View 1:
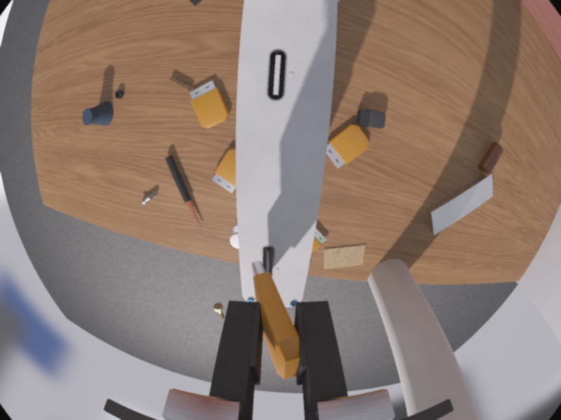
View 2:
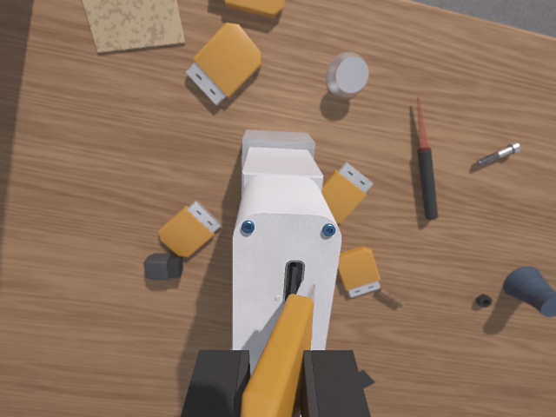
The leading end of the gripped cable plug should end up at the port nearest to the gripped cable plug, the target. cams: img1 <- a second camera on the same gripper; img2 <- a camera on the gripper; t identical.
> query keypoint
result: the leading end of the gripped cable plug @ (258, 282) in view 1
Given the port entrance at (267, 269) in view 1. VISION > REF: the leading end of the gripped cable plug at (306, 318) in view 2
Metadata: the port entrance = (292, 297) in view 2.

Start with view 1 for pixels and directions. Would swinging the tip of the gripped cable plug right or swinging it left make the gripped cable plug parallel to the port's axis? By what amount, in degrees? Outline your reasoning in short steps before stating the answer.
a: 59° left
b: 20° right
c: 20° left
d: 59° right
Tip at (258, 282)
50 mm back along its center line: (289, 365)
If it were straight, that would be at (246, 368)
The difference has a component of 42.5 px right
At about 2.52 px/mm, that's 42.5 / 2.52 = 16.9 mm
Its back end leans asin(16.9 / 50) = 20° that way, so its tip points left
Answer: b

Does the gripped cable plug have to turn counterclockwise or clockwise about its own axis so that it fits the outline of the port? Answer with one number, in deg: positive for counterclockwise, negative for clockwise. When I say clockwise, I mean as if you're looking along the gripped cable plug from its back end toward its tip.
-3

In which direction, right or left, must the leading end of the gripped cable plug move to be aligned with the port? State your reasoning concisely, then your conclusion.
Tip at (258, 282), port at (267, 269)
Gap along the axis ≈ 11.7 mm
Pushed straight in, it lands at (260, 268)
Its miss has a component of 7.4 px left
Scale that way ≈ 1.7 px/mm
Offset = 7.4 / 1.7 = 4.4 mm
Answer: right
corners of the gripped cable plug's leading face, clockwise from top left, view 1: (251, 261), (261, 259), (264, 299), (255, 301)
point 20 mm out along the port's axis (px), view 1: (264, 294)
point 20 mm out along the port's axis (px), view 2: (296, 336)
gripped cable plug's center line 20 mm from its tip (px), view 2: (292, 361)
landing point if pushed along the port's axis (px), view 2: (303, 298)

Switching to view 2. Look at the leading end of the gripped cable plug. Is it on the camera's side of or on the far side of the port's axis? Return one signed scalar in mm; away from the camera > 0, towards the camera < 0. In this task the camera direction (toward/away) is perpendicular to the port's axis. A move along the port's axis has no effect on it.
+0.8
